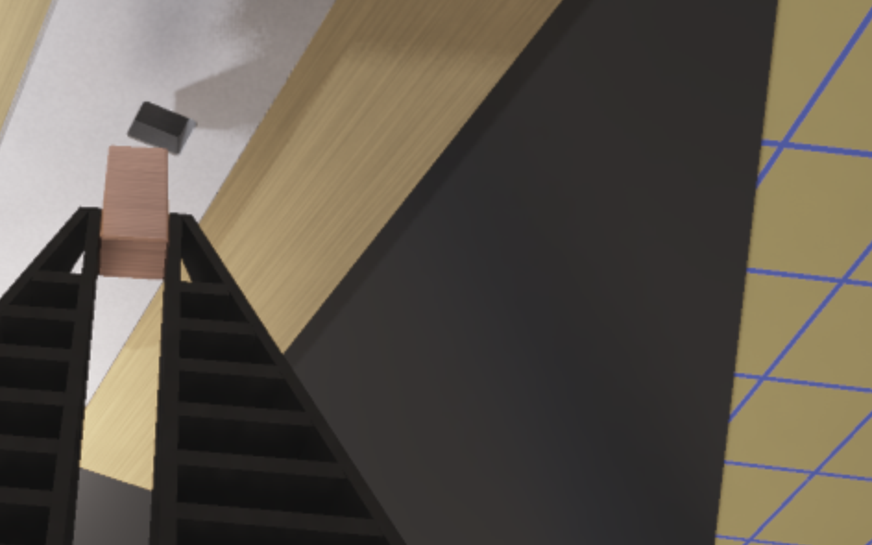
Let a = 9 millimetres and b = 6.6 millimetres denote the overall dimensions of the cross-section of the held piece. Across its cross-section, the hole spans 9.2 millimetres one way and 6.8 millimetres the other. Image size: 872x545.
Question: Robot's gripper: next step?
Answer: Tilt the held piece's back end 3 deg away from the viewer, pivoting on its tip. Twist it 20 deg clockwise, as seen from its back end. Shift the held piece 4 mm to the right and 1 mm toward the viewer. Then push it straight in.
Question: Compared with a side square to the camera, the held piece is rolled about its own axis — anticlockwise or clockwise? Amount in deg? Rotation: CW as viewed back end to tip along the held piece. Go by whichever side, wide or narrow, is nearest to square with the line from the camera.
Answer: 1 deg clockwise
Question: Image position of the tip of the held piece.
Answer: (137, 165)
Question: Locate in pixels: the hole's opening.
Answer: (161, 129)
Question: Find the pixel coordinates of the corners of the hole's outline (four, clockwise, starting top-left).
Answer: (144, 100), (197, 122), (178, 156), (127, 135)
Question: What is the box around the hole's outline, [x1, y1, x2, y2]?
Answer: [127, 100, 197, 156]
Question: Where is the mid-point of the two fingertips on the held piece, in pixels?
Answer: (134, 226)
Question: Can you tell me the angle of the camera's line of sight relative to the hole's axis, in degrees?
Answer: 30
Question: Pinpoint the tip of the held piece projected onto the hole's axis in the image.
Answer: (160, 161)
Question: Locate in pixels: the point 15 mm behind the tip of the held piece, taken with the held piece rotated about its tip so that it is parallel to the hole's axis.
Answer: (132, 222)
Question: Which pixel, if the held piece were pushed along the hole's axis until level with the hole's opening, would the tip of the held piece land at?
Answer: (139, 132)
